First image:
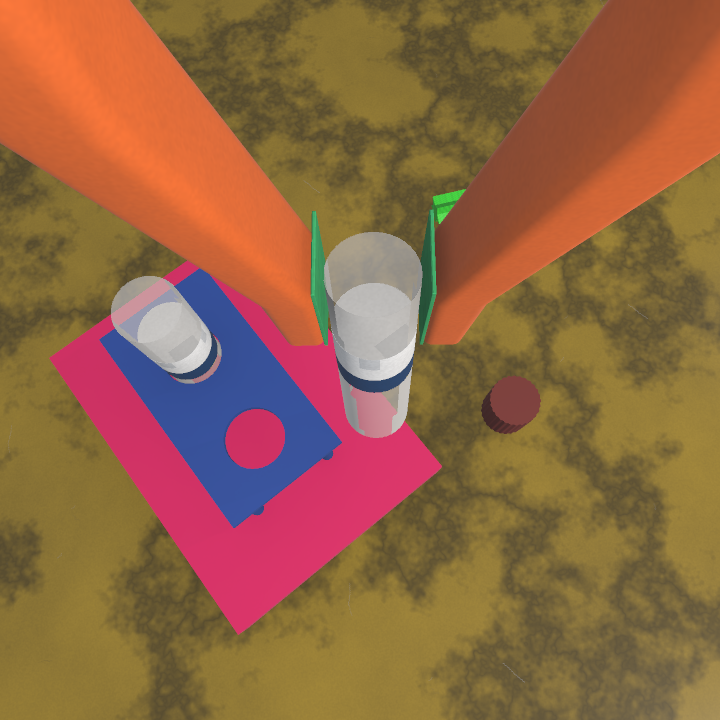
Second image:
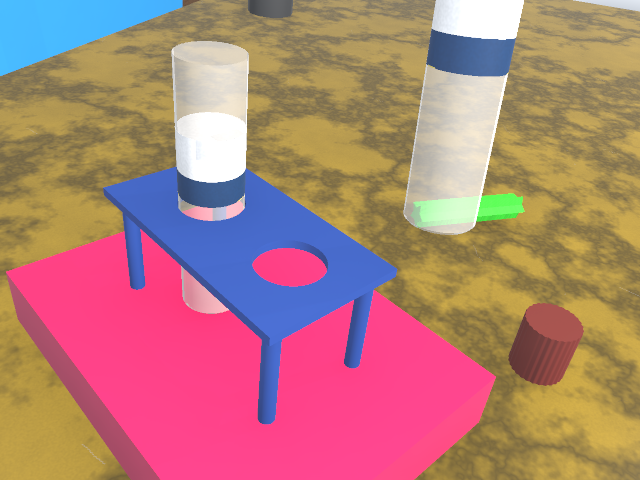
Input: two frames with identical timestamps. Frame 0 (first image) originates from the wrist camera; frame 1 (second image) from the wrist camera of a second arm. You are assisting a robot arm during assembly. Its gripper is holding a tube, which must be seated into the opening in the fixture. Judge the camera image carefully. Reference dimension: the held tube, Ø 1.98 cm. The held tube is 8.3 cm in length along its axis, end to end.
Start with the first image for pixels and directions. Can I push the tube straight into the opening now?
No. Swing the tube's tail end 8° toward the bottom of the picture, pivoting on its tip. Move the tube 40.7 mm left and 7.5 mm toward the bottom of the picture. Then guide it straight in.
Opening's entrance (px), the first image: (254, 437)
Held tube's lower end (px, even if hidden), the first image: (376, 408)
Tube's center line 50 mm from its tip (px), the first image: (374, 342)
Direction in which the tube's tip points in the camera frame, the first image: [0.03, 0.40, 0.92]
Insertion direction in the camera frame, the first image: [0.02, 0.27, 0.96]
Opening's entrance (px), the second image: (290, 262)
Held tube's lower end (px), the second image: (438, 220)
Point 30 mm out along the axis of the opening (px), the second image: (298, 162)
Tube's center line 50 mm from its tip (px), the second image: (473, 31)
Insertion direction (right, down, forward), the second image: [-0.10, 0.82, 0.56]
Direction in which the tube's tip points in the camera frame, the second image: [-0.08, 0.89, 0.45]
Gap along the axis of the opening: 10.5 mm
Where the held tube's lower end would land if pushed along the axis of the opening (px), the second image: (430, 251)
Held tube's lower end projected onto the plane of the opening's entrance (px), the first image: (376, 415)
